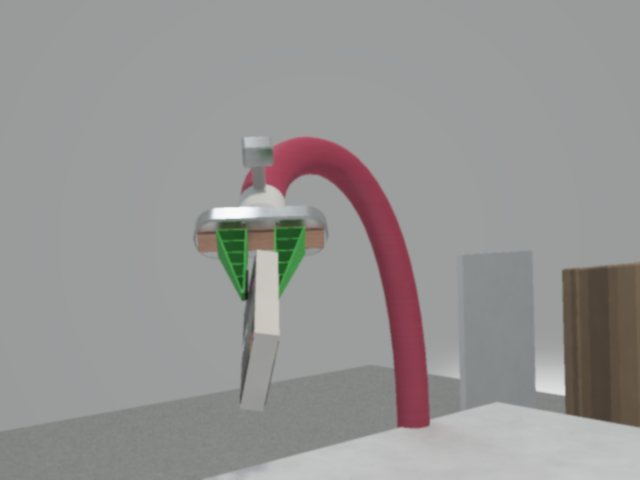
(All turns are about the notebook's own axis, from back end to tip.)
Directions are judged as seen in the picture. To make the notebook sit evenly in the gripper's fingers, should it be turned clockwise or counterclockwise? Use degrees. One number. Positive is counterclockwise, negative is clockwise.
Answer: 12
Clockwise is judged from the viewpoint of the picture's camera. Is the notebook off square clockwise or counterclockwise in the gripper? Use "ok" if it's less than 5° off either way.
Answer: clockwise
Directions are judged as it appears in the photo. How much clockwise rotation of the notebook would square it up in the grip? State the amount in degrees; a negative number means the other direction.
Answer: -12
